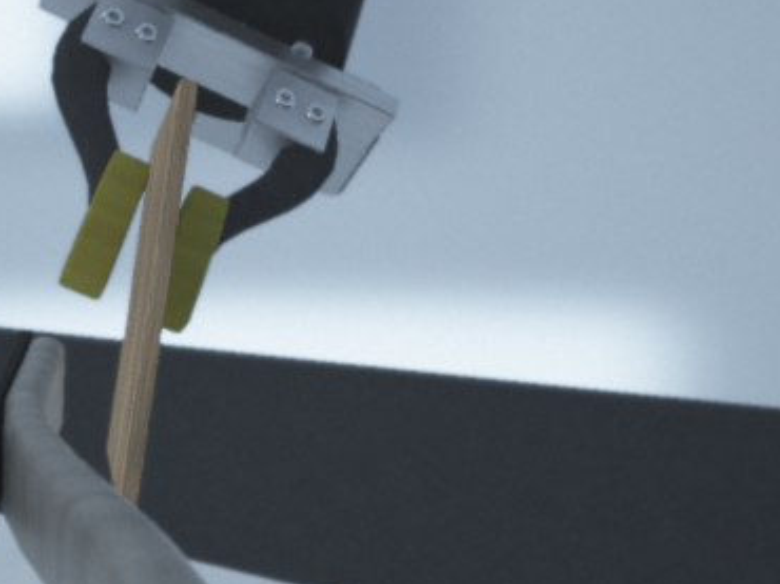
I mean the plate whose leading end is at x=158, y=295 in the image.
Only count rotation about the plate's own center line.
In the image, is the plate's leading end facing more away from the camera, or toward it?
toward
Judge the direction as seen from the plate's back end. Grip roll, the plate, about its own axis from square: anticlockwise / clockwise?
clockwise
